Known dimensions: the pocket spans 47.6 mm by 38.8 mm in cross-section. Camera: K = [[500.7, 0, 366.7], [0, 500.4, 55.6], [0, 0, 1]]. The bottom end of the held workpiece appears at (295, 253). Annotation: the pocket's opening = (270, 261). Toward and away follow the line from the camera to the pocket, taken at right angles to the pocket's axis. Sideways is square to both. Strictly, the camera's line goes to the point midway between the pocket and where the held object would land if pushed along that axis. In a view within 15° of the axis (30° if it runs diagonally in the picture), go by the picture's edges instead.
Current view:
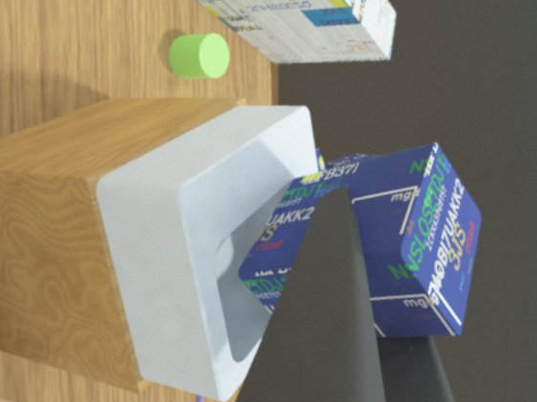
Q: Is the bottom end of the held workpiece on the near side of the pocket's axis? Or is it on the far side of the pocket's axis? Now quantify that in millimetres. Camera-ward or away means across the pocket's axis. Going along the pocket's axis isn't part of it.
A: far side, 6 mm

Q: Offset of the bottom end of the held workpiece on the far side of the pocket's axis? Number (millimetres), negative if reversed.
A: 6

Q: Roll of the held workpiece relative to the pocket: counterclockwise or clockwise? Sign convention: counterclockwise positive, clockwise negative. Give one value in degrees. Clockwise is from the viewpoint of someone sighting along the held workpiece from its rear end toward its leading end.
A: 18

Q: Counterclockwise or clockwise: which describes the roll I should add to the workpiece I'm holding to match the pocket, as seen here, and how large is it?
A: Clockwise, 18°.

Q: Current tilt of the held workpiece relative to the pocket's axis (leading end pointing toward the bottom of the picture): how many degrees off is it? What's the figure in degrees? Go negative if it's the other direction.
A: 11

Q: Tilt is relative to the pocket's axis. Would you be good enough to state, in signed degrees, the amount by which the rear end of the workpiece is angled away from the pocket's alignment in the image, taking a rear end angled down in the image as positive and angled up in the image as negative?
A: -11°

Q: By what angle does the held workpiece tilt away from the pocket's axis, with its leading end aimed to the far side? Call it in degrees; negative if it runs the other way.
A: 15

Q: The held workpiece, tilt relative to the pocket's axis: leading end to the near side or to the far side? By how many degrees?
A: far side, 15 degrees

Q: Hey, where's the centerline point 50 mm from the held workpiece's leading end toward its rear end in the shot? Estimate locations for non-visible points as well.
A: (426, 234)

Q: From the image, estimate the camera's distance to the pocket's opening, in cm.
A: 17.6 cm

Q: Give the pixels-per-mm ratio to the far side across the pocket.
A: 1.7

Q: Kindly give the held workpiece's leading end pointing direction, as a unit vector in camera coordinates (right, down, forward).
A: [-0.80, 0.31, 0.51]

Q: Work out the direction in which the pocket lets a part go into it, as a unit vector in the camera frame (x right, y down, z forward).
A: [-0.92, 0.03, 0.39]

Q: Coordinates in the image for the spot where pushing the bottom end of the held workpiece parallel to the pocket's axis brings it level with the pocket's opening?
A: (282, 251)

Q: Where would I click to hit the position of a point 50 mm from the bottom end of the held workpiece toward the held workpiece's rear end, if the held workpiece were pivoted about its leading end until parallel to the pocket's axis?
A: (444, 274)

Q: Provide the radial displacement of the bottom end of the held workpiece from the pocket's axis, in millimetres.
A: 7 mm
